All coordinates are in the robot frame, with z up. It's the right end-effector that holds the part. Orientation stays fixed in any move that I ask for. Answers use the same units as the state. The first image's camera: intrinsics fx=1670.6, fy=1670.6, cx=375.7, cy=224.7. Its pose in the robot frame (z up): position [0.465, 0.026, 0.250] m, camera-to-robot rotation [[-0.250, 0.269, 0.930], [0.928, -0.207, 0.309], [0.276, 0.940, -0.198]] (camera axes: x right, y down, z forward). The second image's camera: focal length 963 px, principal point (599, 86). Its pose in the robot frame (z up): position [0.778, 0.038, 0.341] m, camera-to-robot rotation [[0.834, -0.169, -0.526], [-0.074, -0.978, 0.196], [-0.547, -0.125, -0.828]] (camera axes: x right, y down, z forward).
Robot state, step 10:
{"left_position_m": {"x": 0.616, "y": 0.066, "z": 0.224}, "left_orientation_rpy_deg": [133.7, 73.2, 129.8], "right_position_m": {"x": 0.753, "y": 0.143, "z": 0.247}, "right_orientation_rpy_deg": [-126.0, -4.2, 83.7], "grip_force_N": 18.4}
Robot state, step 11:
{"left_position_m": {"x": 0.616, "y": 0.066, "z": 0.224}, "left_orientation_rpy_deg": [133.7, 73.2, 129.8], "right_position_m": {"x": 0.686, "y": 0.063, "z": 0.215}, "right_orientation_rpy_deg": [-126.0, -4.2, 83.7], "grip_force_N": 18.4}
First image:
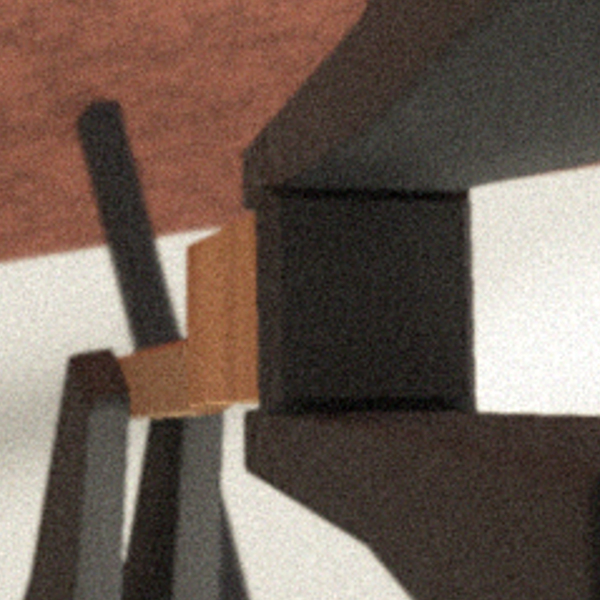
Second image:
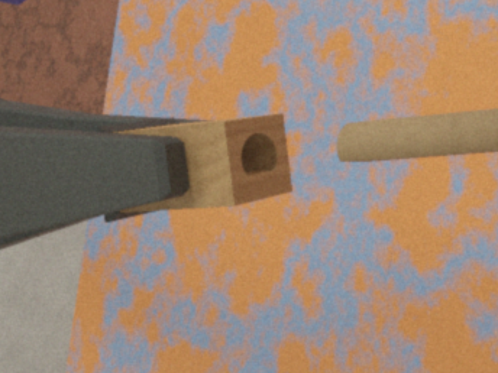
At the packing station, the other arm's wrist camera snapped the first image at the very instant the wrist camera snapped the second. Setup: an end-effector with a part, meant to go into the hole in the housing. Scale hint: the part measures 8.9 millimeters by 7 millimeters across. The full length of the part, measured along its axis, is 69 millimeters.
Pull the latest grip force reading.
18.4 N
